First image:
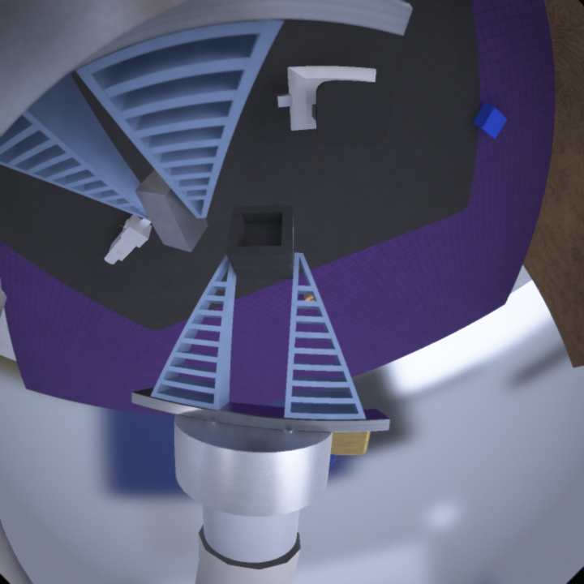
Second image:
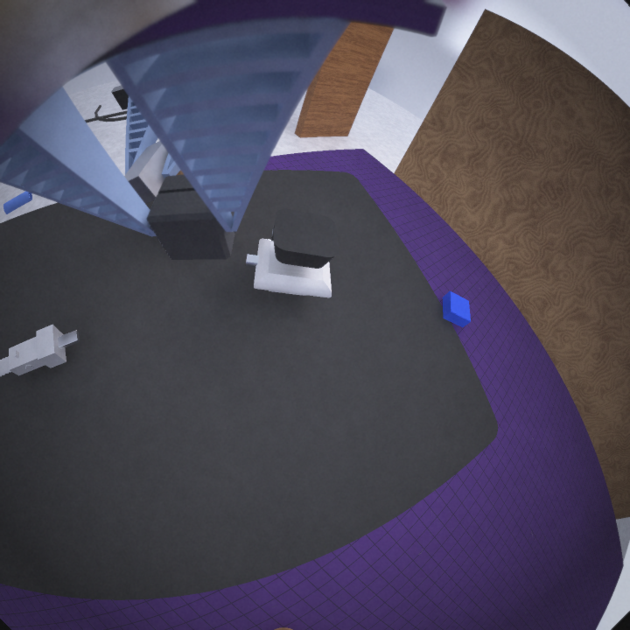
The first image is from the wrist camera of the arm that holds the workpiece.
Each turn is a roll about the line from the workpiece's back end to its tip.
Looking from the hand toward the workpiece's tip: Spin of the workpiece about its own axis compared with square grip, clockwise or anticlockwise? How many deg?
clockwise, 18°

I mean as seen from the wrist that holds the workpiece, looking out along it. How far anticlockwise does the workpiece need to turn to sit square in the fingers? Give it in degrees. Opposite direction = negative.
+18

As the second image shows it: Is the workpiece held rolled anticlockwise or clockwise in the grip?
anticlockwise

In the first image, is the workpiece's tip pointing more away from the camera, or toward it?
away
